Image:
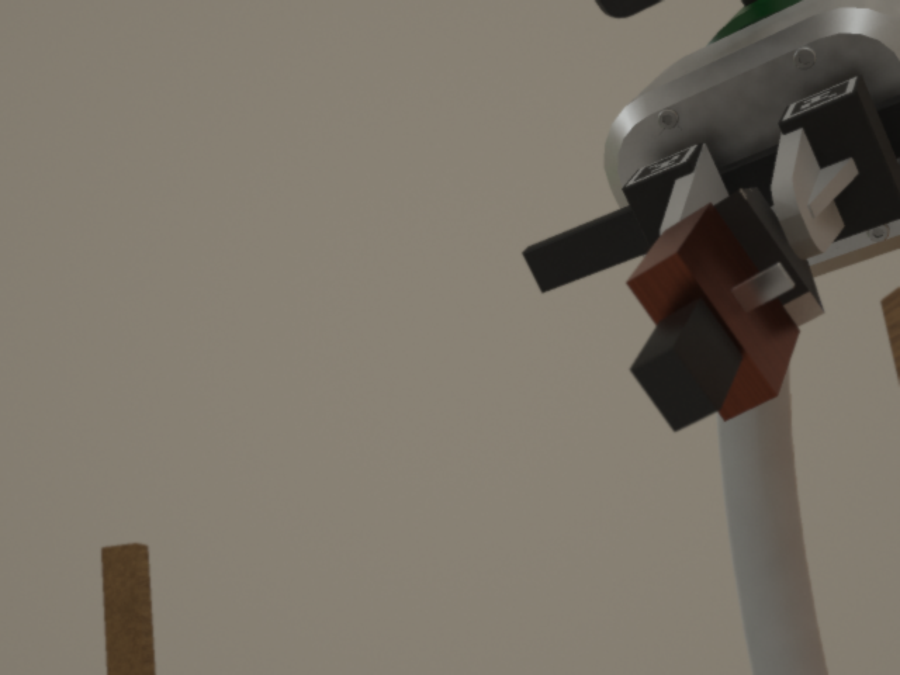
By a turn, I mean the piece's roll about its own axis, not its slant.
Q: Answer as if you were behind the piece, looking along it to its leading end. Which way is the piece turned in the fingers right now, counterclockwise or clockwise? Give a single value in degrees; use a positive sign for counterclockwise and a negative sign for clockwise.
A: -11

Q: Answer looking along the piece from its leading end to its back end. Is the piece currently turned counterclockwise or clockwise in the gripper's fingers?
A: counterclockwise
